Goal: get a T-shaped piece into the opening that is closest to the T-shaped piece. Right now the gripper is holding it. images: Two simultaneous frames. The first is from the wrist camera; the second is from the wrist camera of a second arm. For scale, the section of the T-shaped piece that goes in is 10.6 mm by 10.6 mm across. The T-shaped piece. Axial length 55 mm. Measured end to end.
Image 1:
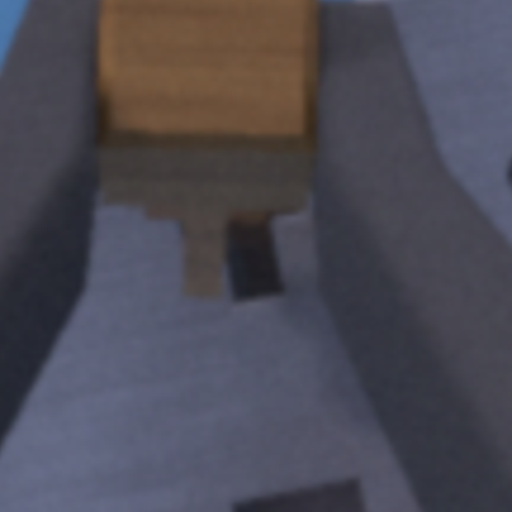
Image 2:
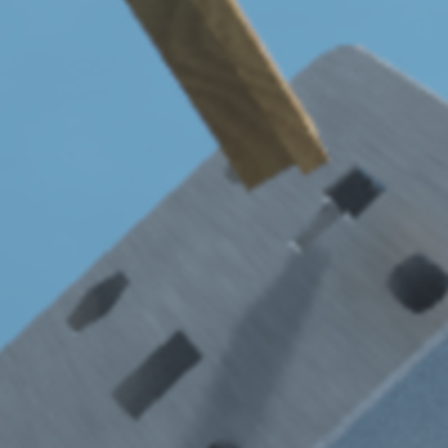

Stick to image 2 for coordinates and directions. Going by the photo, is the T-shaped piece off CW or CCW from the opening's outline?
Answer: It's off 12° CW.
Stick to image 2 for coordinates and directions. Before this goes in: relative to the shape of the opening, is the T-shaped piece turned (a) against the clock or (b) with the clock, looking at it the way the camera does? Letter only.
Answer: b
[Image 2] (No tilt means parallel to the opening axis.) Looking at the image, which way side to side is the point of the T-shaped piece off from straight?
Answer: Left
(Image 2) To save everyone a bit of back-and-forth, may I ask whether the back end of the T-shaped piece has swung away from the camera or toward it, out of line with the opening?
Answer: Toward
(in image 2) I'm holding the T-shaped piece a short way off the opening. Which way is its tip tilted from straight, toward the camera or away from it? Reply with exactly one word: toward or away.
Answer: away
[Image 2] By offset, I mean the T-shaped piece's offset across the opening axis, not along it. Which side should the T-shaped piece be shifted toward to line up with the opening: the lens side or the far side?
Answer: the lens side
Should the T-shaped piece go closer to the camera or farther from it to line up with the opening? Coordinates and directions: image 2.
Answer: Closer
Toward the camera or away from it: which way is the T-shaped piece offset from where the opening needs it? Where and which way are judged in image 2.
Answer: Away
